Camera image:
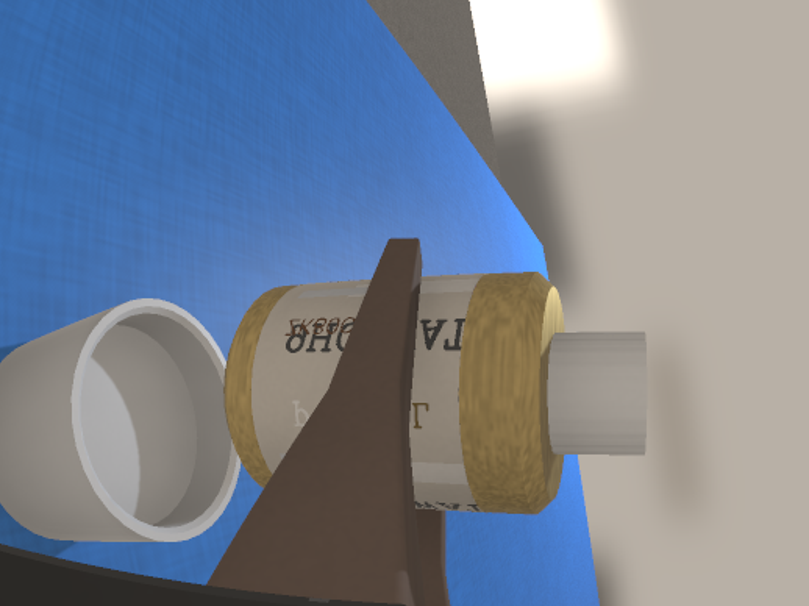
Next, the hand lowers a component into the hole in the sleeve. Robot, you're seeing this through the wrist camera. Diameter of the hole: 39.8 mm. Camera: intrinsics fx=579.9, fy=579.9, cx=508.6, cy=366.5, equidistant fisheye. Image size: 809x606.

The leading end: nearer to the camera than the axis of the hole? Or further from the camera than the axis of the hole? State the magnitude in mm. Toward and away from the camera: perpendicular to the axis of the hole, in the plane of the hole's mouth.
1 mm nearer
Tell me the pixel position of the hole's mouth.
(168, 418)
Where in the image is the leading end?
(280, 390)
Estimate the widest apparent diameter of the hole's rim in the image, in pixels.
217
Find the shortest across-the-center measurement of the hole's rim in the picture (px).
147
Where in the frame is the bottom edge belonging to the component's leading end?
(286, 478)
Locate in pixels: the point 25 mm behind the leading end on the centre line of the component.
(426, 392)
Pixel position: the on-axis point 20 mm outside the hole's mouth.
(248, 403)
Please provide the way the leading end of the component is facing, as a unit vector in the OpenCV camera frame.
[-0.98, 0.00, 0.21]
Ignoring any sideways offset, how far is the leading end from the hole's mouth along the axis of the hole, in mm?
27 mm
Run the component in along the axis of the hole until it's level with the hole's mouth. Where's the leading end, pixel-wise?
(164, 412)
